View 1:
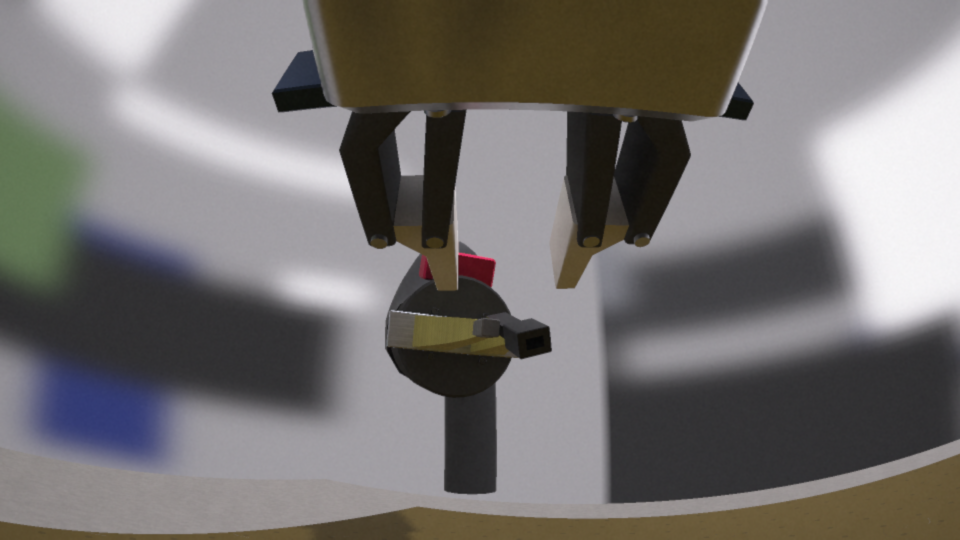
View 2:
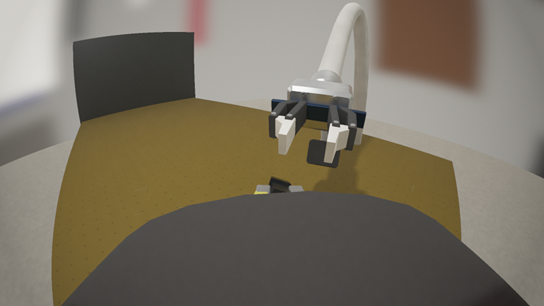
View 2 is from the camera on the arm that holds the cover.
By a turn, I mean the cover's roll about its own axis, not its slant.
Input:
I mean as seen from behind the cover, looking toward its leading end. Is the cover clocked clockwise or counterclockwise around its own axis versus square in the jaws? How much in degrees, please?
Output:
clockwise, 17 degrees
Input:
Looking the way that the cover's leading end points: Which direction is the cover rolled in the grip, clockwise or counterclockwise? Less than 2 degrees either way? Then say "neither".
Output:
clockwise
